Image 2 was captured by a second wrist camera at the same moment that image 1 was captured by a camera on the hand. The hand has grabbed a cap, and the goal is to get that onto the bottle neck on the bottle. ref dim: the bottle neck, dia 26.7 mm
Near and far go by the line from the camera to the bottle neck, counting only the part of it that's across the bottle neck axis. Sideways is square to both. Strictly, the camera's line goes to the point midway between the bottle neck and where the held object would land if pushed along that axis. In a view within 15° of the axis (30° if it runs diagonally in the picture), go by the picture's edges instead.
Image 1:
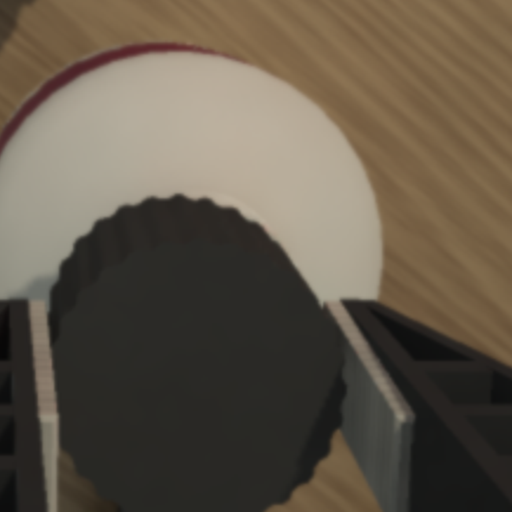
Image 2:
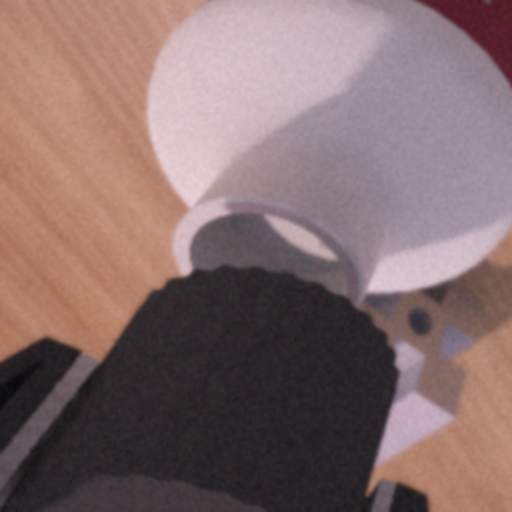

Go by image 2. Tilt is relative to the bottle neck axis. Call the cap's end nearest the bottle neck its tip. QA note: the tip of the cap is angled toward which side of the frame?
Left
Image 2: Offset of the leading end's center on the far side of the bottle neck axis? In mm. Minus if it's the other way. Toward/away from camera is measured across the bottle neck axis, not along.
0.2
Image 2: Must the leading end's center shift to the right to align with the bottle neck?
no
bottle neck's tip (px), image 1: (205, 299)
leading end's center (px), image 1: (175, 321)
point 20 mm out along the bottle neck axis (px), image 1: (231, 342)
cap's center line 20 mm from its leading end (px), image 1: (191, 373)
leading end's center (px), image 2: (268, 358)
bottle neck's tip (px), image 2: (268, 272)
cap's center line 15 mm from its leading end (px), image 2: (213, 477)
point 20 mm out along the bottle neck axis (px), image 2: (188, 405)
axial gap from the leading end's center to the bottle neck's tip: 11.1 mm
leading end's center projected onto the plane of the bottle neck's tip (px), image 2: (305, 290)
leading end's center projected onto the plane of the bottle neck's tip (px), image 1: (164, 299)
